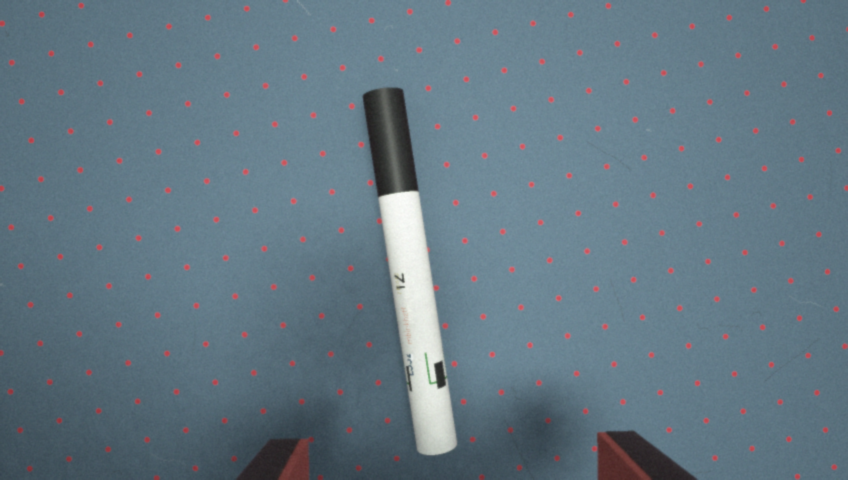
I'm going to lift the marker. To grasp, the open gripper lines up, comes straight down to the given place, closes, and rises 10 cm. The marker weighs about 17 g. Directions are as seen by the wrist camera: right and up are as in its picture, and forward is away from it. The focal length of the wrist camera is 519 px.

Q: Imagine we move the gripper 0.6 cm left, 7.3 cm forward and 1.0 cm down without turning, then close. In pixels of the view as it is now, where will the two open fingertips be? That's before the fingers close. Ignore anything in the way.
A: (335, 413) and (521, 408)

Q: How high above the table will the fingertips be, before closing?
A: 0.6 cm

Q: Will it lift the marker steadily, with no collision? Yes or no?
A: Yes
